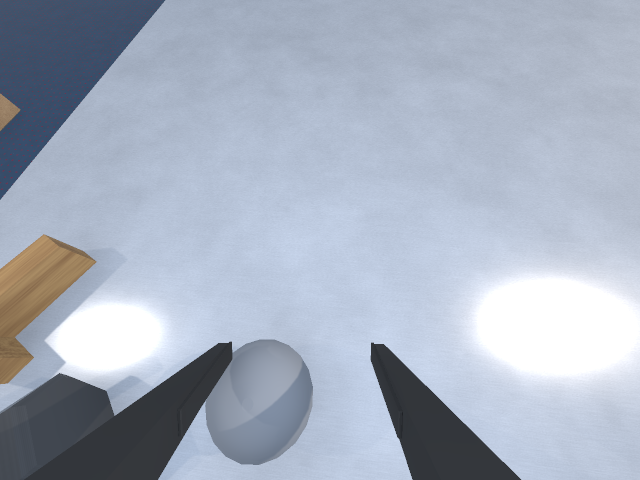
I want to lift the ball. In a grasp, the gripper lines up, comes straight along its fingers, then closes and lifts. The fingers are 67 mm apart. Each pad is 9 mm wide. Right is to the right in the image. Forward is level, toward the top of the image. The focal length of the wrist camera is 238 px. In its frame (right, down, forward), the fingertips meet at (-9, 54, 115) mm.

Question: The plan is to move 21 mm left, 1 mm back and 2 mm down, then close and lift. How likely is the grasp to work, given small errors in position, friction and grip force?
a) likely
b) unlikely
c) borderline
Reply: b

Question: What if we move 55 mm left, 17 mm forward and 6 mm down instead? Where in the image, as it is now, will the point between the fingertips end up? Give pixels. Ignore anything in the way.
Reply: (201, 316)

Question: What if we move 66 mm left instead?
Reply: (165, 350)

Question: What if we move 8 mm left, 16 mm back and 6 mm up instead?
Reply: (280, 390)

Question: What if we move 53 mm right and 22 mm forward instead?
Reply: (405, 304)

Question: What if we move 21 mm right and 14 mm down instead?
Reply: (343, 350)

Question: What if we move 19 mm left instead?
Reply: (263, 350)
